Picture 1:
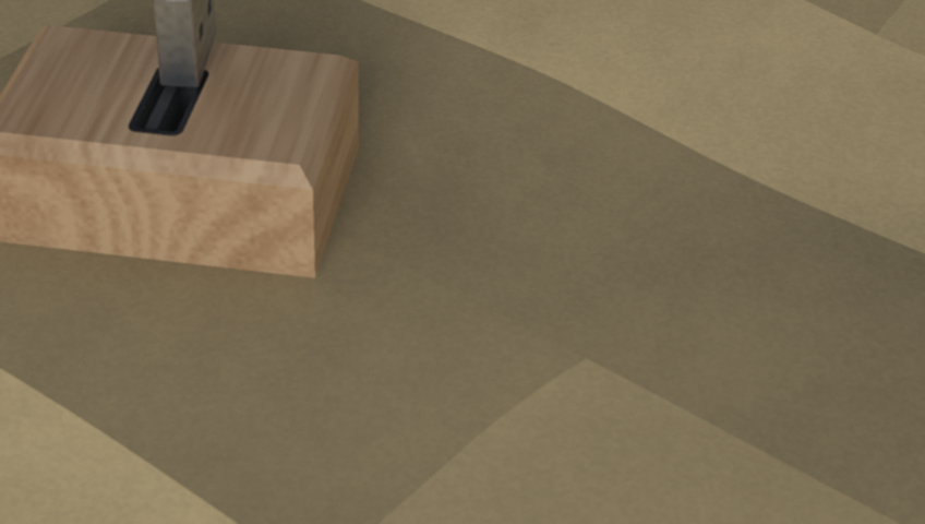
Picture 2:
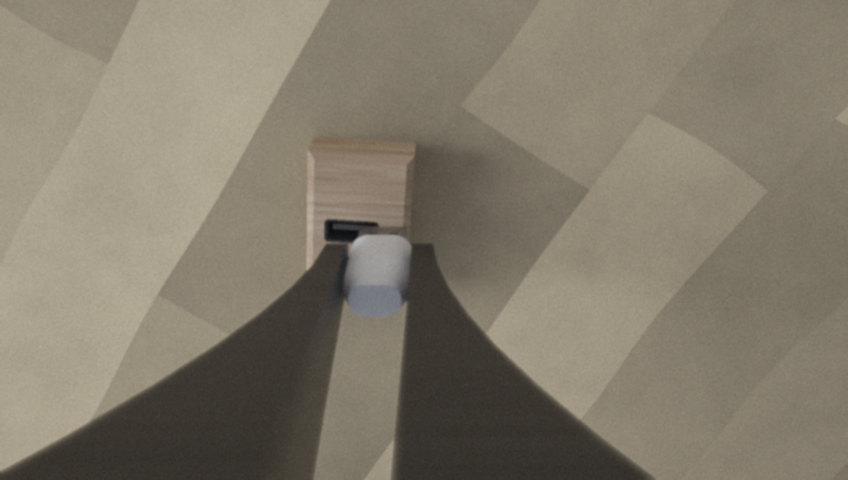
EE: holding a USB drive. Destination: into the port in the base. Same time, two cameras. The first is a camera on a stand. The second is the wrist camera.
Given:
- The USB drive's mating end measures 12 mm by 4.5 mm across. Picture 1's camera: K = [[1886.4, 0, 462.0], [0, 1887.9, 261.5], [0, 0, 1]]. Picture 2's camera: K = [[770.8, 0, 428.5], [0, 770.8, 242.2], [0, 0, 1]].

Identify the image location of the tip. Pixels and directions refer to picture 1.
(189, 59)
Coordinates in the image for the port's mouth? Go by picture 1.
(169, 99)
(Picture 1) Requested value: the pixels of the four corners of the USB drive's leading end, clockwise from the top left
(180, 31), (217, 33), (198, 89), (159, 86)
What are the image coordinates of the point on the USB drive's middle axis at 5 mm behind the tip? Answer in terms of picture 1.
(186, 23)
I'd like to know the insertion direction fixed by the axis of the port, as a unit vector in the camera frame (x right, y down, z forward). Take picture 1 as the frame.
[-0.03, 0.78, 0.62]
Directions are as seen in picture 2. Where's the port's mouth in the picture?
(351, 231)
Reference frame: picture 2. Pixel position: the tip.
(384, 234)
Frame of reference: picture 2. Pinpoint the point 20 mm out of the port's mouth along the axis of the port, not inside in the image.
(343, 263)
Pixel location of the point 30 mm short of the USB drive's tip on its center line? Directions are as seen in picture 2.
(377, 284)
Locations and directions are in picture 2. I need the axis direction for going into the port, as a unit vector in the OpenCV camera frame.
[0.00, -0.37, 0.93]
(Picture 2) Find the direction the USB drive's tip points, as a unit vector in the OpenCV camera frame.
[0.00, -0.37, 0.93]
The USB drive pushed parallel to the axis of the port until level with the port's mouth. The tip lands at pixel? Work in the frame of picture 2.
(384, 234)
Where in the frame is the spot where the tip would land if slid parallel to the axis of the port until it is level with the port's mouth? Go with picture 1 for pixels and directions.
(189, 60)
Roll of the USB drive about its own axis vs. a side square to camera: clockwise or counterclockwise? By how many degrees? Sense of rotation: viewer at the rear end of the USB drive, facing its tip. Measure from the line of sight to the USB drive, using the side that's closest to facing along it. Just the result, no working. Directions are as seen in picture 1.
clockwise, 13 degrees
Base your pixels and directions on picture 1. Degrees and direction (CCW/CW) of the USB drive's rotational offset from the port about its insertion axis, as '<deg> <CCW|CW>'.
4 CCW
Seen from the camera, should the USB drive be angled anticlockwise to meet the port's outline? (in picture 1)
No
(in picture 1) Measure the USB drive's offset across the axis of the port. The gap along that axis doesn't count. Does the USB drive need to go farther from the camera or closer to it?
Closer to the camera, by 8.0 mm.
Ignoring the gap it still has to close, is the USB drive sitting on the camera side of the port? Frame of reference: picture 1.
No
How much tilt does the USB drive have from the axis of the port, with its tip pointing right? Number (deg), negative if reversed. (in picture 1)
0
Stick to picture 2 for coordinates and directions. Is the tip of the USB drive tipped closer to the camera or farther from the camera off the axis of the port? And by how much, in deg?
0 degrees
